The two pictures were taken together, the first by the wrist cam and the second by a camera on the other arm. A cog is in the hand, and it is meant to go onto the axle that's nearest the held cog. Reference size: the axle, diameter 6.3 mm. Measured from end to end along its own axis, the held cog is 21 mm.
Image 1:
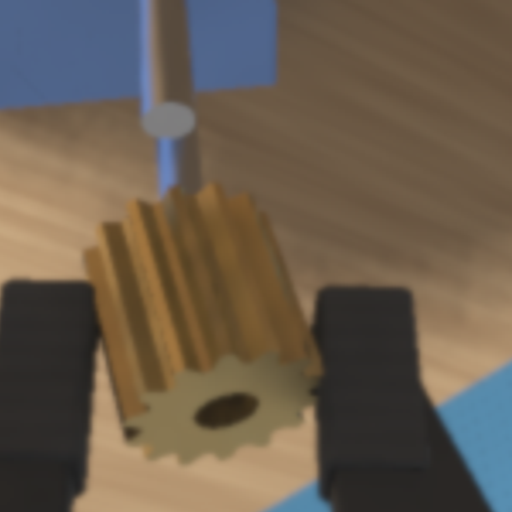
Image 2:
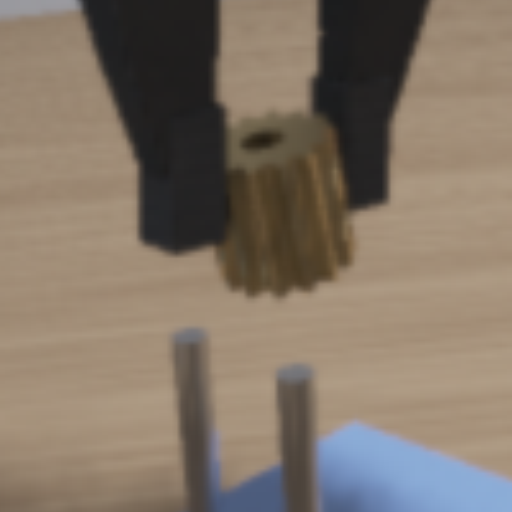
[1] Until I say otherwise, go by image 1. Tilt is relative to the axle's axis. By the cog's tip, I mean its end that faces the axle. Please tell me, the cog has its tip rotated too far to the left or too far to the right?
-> Too far to the left.
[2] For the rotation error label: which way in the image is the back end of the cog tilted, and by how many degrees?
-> Right, 11.1°
